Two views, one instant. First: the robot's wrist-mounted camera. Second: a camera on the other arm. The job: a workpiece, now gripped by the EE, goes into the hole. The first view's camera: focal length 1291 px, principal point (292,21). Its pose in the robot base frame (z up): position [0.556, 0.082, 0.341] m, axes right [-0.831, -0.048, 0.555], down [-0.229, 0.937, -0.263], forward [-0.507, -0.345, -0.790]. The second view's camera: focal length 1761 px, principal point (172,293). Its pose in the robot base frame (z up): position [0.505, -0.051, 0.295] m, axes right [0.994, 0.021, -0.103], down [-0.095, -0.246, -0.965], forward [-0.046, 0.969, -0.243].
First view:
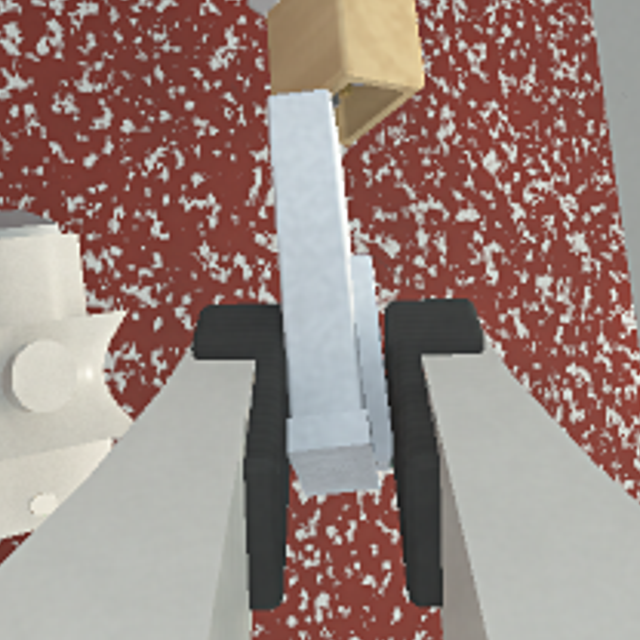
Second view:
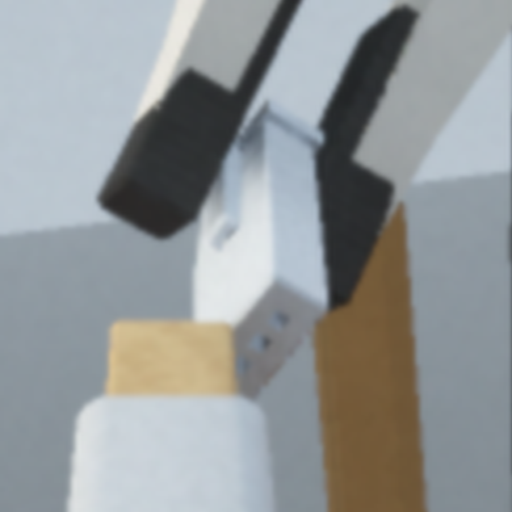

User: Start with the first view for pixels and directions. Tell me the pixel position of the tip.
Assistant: (304,121)

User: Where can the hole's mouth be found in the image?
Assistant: (347,112)

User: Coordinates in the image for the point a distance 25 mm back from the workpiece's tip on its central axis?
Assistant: (336,469)

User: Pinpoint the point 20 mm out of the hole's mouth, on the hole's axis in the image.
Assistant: (372,370)

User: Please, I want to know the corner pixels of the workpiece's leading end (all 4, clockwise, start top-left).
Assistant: (265,93), (329,85), (340,146), (281,153)

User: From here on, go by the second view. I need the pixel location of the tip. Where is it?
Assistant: (259,343)

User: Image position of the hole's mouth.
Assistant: (172,403)

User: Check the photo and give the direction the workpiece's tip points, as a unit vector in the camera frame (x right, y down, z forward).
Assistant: [-0.03, 0.50, -0.87]

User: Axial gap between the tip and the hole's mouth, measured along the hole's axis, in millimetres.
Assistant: 3 mm

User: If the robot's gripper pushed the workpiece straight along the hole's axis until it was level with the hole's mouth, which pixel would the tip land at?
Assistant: (262,364)

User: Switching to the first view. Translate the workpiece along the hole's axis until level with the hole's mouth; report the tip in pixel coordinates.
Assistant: (301,86)

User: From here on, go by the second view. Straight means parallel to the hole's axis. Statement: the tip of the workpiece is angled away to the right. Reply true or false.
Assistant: false

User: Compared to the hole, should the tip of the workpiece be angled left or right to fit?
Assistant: Right.

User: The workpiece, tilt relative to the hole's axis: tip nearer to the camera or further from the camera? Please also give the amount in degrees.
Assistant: Further, 4.1°

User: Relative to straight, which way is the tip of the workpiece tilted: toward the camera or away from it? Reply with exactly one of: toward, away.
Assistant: away

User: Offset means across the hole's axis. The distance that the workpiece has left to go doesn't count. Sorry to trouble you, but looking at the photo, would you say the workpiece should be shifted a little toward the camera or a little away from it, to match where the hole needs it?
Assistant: away

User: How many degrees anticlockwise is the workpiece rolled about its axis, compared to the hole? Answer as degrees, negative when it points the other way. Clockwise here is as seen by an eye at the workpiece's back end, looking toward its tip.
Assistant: 34.1

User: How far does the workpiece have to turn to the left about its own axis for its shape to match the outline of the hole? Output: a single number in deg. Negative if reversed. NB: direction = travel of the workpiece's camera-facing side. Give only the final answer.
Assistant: 34.1

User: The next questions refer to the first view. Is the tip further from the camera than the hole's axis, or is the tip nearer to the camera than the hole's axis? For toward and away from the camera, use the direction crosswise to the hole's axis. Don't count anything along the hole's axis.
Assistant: Nearer

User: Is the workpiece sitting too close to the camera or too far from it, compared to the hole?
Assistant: Too close
